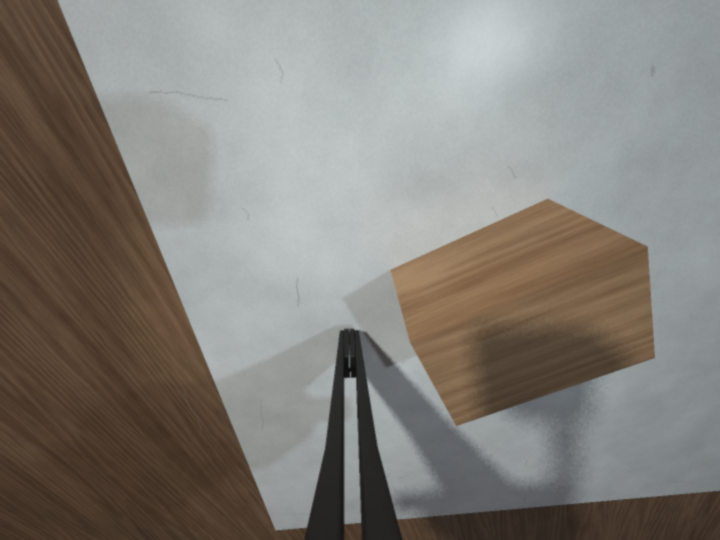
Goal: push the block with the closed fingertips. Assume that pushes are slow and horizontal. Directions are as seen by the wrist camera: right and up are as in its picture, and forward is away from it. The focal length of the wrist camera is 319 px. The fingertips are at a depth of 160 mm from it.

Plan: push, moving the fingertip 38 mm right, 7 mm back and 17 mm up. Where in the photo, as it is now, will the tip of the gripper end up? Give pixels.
(428, 306)

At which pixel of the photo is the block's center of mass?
(503, 307)

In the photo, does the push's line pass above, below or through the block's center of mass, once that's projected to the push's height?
Through it

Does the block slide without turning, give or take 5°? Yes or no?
Yes
